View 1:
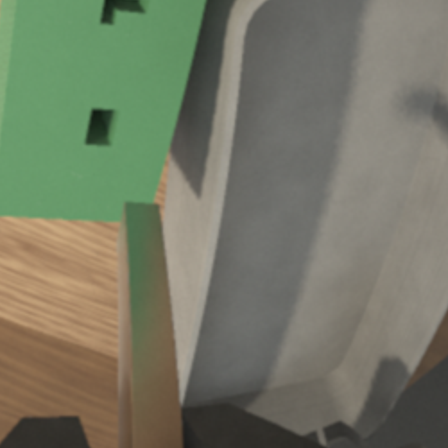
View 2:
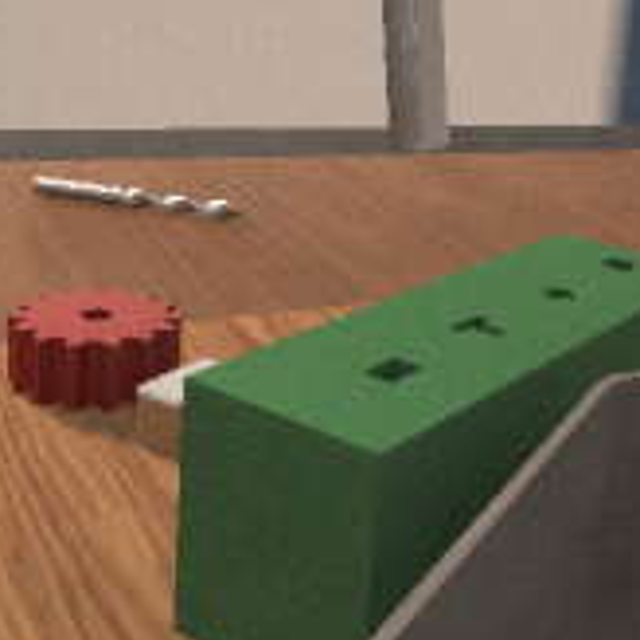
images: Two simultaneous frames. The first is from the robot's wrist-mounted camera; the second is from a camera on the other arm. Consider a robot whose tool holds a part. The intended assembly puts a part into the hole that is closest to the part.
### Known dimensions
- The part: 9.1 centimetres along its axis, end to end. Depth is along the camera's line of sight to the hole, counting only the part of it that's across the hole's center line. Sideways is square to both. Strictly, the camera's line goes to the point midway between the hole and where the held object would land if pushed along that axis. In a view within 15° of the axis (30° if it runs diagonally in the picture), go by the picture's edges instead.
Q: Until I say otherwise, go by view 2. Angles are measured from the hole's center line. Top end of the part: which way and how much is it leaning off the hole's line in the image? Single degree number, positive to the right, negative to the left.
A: -7°

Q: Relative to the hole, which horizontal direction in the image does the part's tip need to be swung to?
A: Left

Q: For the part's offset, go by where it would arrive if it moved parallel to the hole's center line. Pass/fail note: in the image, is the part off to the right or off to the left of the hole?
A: Off to the right

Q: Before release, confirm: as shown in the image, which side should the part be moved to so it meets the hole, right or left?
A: Left

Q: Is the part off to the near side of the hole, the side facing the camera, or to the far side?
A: far

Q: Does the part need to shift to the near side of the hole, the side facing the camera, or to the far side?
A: near

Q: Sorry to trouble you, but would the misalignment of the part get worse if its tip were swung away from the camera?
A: No
